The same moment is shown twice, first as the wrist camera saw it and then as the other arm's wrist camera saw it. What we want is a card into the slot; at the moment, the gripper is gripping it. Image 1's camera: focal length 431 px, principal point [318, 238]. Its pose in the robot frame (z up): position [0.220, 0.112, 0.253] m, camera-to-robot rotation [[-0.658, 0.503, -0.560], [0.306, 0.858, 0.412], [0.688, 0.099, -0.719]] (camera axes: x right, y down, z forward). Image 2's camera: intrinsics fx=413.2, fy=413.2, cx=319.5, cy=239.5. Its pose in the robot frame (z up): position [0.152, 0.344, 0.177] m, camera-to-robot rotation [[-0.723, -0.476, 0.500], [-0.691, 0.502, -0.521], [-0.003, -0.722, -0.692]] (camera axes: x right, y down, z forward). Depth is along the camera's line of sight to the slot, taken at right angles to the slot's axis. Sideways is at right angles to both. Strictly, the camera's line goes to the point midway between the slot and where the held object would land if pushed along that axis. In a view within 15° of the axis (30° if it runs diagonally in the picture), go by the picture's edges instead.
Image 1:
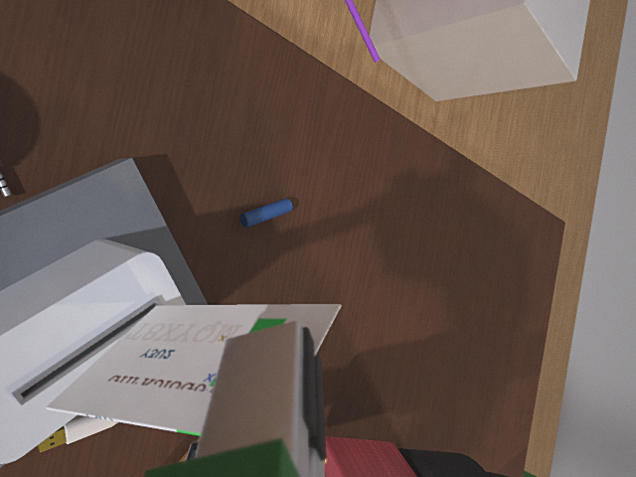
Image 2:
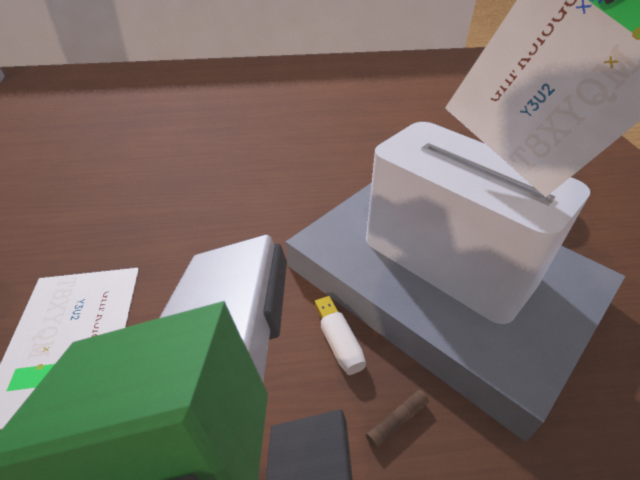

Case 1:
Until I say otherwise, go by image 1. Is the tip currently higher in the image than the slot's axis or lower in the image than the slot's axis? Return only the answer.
higher
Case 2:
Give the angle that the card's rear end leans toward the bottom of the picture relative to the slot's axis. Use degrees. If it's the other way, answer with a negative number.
-8
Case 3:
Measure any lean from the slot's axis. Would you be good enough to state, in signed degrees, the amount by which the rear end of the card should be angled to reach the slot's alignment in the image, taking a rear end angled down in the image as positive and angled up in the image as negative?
+8°
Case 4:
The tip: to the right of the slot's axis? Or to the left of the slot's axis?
right
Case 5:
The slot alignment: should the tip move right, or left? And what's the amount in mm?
1 mm left
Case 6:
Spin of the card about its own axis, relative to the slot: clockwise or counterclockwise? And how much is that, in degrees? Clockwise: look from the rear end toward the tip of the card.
1 degree clockwise
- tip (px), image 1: [108, 350]
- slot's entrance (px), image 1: [96, 346]
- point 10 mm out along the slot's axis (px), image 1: [104, 353]
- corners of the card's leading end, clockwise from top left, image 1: [48, 403], [153, 307], [154, 309], [50, 405]
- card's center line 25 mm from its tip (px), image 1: [156, 353]
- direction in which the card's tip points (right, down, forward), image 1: [-0.89, 0.08, 0.46]
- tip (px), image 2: [493, 150]
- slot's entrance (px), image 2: [483, 170]
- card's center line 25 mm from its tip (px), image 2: [536, 103]
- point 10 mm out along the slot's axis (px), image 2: [490, 149]
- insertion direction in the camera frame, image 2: [0.00, 0.72, 0.69]
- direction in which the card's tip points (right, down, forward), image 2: [-0.25, 0.49, 0.84]
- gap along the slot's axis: 10 mm
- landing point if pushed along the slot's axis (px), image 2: [487, 171]
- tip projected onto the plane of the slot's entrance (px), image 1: [99, 343]
